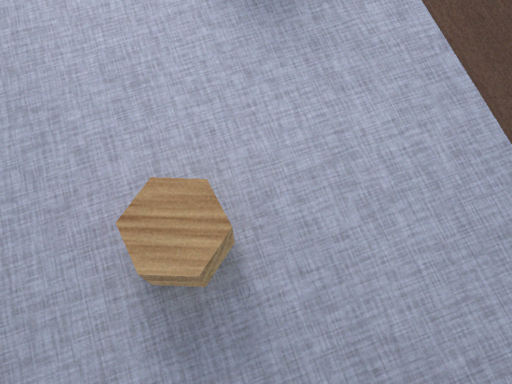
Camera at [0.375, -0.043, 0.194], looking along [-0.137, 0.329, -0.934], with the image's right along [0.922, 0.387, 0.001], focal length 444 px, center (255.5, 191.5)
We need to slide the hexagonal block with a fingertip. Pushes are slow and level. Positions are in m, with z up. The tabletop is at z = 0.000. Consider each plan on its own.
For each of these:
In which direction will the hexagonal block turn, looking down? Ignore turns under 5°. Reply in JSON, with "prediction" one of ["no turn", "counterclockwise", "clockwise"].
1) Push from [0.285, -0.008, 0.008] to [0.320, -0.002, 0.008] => {"prediction": "clockwise"}
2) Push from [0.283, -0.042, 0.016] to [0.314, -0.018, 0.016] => {"prediction": "no turn"}
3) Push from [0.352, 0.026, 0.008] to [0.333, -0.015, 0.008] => {"prediction": "clockwise"}
